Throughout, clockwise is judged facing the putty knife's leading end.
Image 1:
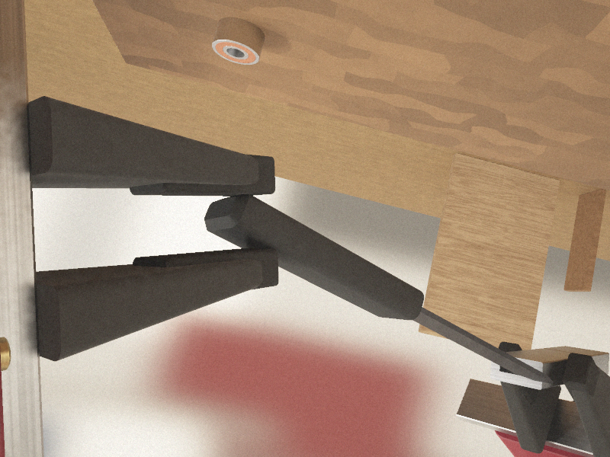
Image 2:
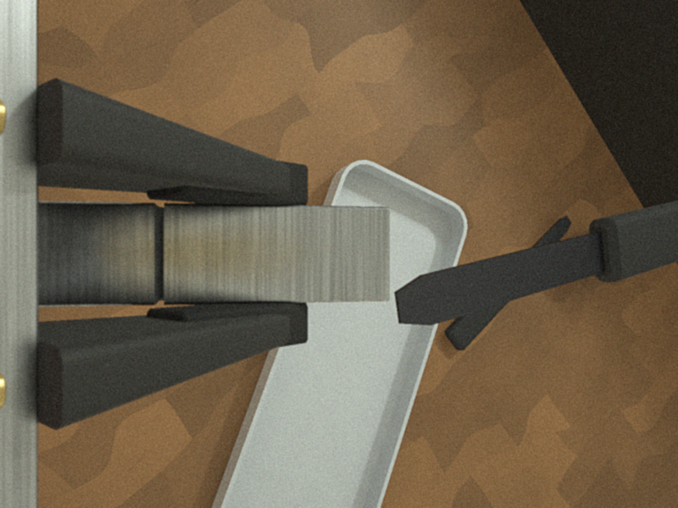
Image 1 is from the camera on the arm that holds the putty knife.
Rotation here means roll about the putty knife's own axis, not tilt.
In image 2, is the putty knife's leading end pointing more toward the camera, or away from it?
Toward

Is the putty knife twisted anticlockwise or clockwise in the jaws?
Clockwise
